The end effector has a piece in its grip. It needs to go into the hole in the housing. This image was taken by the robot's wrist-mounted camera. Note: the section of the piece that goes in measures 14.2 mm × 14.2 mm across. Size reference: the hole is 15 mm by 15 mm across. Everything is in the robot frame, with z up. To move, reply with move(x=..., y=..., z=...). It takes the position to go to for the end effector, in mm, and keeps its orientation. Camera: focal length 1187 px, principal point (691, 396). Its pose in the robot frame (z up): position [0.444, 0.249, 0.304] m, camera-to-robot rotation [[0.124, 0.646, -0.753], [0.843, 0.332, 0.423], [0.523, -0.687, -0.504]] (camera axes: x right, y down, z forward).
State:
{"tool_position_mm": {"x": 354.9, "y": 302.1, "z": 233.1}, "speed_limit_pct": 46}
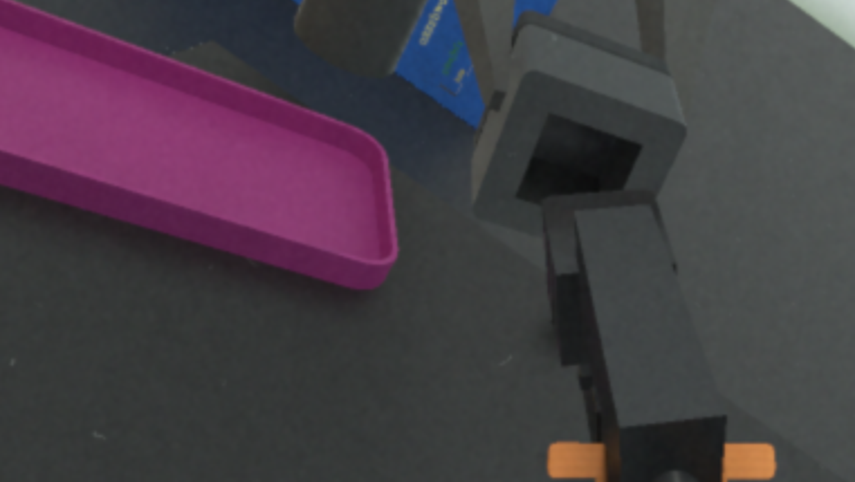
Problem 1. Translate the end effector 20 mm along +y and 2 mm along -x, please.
move(x=352.9, y=322.1, z=233.1)
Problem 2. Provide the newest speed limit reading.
46%
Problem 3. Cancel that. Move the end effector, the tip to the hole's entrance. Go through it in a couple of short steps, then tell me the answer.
Now at {"x": 354.9, "y": 302.1, "z": 233.1}
Move by {"x": -25.7, "y": 2.0, "z": -5.8}
x: 354.9 - 25.7 = 329.2
y: 302.1 + 2.0 = 304.1
z: 233.1 - 5.8 = 227.3
Answer: move(x=329.2, y=304.1, z=227.3)
